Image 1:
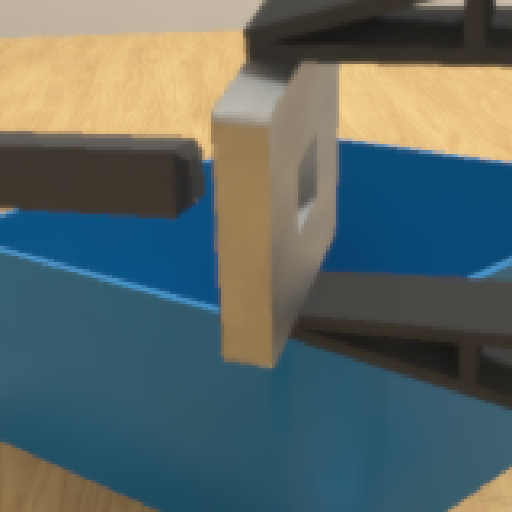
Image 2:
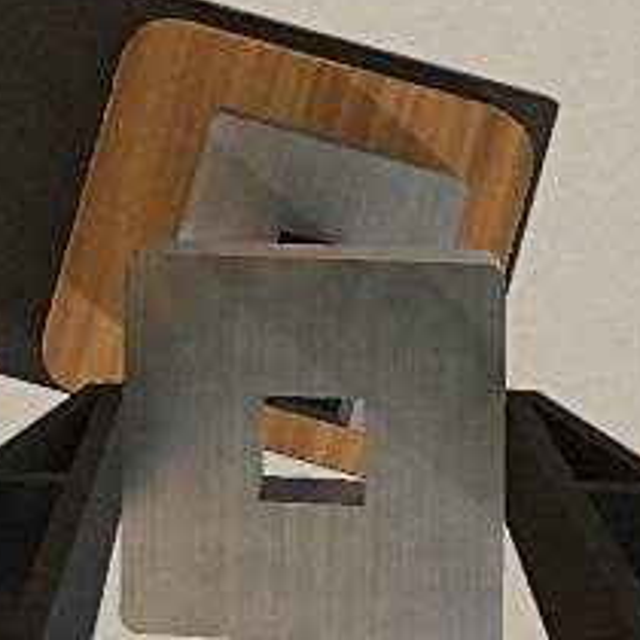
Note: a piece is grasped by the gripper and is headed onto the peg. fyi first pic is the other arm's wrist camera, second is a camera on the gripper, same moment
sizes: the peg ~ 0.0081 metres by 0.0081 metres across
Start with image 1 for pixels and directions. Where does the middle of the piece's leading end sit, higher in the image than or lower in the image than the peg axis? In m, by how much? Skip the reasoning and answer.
higher, 0.0005 m
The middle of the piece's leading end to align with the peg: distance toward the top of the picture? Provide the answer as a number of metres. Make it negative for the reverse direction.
-0.0005
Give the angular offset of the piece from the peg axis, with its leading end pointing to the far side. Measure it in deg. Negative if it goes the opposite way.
-1.5
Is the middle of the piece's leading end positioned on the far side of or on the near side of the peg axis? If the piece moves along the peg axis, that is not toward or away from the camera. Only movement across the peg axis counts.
far side
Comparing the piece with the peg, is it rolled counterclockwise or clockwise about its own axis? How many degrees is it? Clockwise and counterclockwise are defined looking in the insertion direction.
counterclockwise, 14.9°
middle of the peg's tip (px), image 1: (197, 177)
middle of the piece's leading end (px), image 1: (256, 176)
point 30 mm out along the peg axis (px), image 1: (448, 188)
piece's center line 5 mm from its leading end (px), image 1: (297, 181)
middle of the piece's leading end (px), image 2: (314, 426)
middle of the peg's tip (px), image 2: (318, 380)
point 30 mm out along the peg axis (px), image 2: (332, 503)
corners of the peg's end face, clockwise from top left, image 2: (299, 346), (352, 361), (337, 414), (284, 399)
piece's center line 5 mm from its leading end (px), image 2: (311, 445)
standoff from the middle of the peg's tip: 0.0069 m
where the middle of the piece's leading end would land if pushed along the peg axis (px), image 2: (311, 402)
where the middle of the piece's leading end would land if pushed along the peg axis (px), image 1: (202, 174)
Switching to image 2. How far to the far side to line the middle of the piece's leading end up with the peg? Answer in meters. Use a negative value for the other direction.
-0.0020
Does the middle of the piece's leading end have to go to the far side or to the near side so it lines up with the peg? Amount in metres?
near side, 0.0020 m
